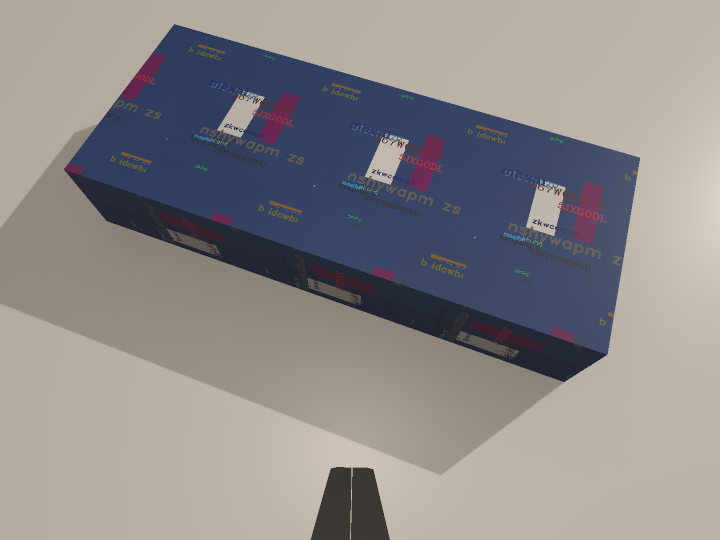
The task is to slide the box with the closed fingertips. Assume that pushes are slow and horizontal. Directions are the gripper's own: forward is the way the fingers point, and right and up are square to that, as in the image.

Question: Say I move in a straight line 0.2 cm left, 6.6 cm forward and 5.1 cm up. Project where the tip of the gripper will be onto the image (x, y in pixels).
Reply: (352, 211)

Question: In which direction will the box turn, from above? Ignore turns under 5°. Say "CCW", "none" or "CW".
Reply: none

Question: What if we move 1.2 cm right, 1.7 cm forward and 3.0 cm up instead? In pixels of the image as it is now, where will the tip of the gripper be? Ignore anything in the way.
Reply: (399, 346)
